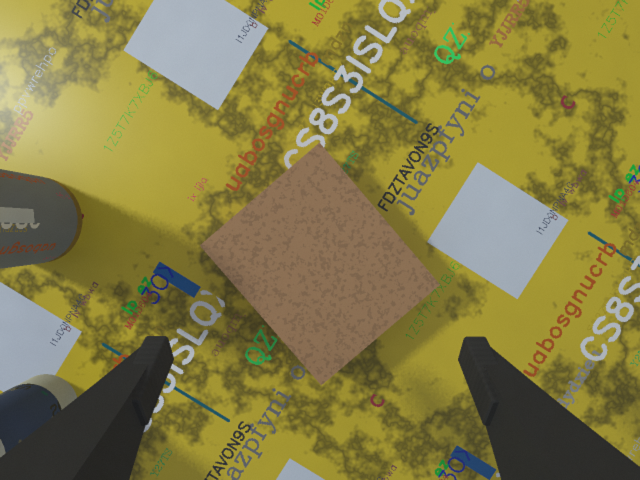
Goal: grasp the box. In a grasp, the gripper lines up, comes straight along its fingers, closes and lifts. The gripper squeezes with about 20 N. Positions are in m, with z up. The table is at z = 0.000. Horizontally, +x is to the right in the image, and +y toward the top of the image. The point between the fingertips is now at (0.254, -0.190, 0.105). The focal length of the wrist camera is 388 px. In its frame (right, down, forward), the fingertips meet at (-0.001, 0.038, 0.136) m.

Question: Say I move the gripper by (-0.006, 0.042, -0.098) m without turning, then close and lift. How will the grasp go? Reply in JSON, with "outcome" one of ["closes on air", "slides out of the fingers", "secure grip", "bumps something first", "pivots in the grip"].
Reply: {"outcome": "bumps something first"}
